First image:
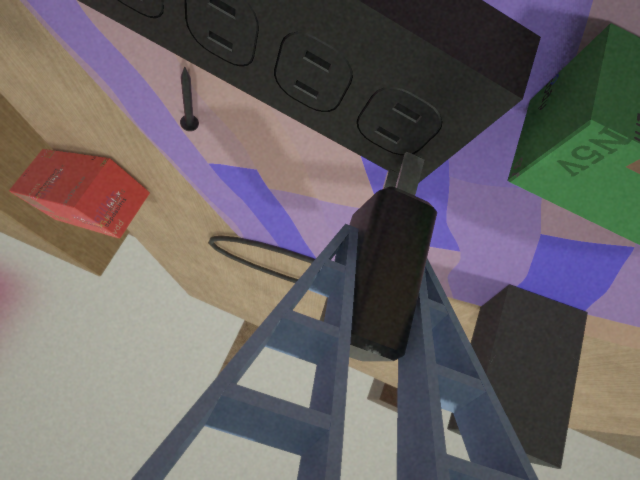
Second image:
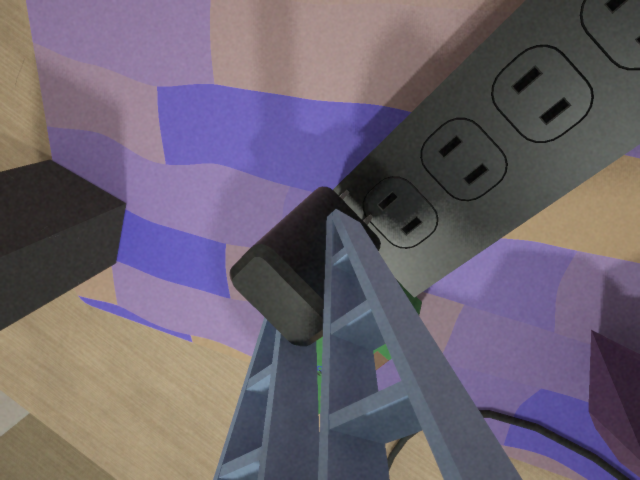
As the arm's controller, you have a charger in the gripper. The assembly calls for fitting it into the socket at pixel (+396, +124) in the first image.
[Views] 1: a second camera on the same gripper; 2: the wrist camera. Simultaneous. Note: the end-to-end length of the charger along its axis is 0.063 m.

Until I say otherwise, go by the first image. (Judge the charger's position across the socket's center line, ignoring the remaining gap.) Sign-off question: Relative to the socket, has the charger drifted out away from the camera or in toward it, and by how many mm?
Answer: Out away from the camera, 14.9 mm
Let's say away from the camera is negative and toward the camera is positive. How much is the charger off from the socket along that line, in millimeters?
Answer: -14.9 mm
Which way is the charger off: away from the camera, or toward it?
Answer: away
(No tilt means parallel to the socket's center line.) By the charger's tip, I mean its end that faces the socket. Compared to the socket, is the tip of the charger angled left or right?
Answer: Left.
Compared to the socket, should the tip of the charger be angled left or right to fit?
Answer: Right.
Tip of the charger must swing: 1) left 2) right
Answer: 2
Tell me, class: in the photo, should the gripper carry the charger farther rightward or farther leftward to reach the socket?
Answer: It should carry it farther leftward.
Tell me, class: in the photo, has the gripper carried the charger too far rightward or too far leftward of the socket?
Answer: It has carried it too far rightward.
